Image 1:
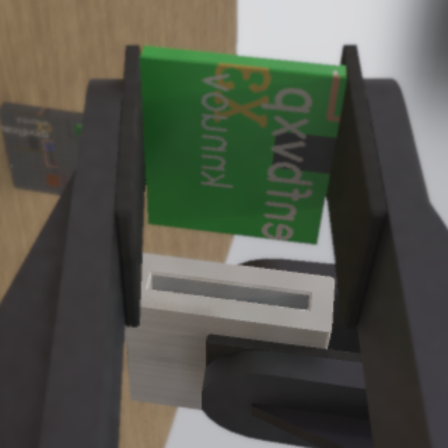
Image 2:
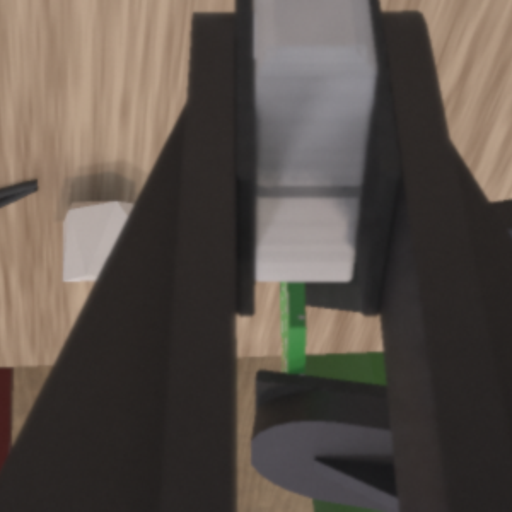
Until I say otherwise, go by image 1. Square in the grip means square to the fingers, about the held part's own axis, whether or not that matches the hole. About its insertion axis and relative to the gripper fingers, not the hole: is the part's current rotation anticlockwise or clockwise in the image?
clockwise
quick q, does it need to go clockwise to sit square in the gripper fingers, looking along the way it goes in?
no
